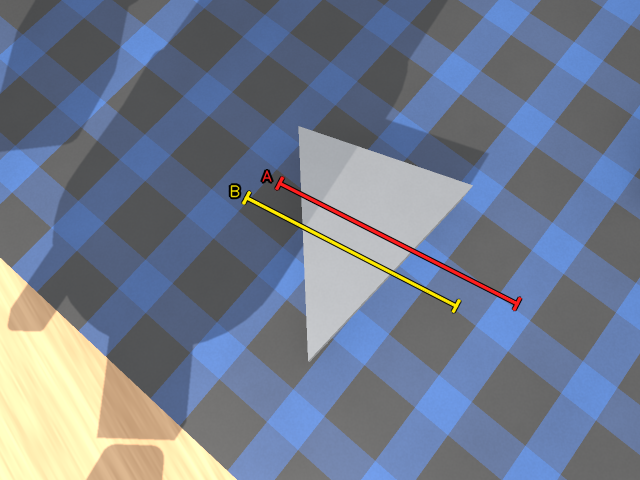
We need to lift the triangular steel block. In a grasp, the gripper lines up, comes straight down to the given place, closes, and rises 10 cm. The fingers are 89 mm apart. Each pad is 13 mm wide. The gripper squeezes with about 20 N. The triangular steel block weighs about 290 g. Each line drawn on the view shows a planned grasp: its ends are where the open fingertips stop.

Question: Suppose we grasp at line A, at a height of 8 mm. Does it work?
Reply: Yes
